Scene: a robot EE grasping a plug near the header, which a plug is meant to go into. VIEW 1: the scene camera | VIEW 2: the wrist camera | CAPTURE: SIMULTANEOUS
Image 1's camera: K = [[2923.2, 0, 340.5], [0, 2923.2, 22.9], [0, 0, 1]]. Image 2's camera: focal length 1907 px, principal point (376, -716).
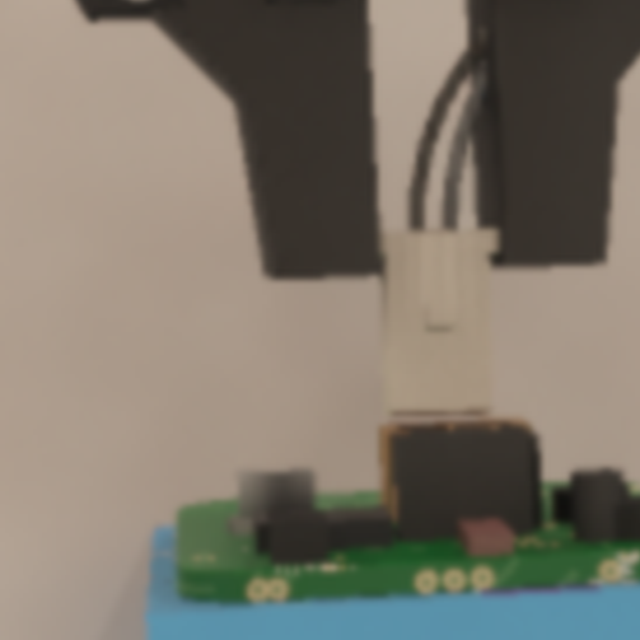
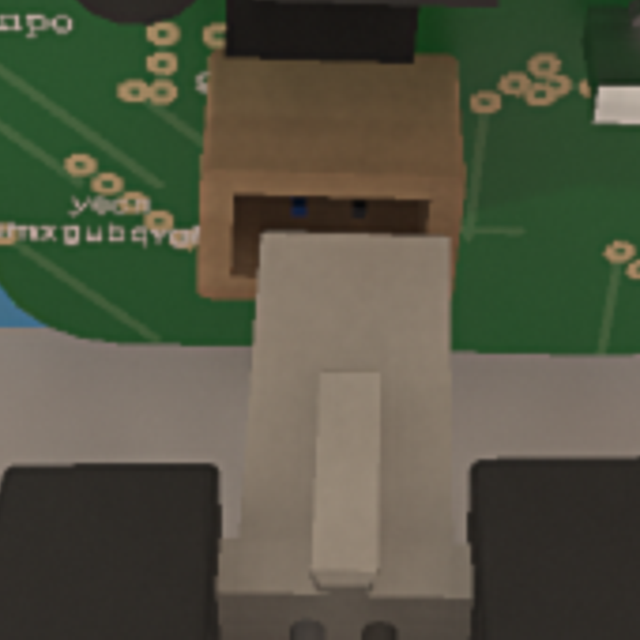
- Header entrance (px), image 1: (453, 425)
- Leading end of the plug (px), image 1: (437, 414)
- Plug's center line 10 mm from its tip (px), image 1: (434, 299)
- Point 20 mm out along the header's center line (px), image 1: (442, 195)
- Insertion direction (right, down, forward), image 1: [0.05, 1.00, -0.05]
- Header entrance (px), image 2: (329, 238)
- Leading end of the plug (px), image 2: (355, 262)
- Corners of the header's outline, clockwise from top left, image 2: (233, 193), (430, 199), (421, 282), (230, 277)
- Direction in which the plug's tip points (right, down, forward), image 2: [0.02, -0.54, 0.84]
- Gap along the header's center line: 1 mm
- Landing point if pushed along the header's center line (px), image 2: (355, 245)
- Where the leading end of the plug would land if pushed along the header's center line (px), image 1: (438, 425)

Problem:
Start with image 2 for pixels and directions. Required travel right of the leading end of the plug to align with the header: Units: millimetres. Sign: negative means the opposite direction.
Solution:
-1

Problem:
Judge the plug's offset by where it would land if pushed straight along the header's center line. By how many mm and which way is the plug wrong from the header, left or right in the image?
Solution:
1 mm right

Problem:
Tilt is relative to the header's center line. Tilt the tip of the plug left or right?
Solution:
Left

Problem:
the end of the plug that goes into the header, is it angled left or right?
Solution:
right

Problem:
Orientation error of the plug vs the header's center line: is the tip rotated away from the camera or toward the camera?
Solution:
Toward

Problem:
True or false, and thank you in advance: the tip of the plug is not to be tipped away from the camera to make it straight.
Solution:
False

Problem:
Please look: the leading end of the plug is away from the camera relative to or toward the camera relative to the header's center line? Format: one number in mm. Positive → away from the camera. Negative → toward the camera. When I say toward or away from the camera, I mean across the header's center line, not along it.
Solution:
1
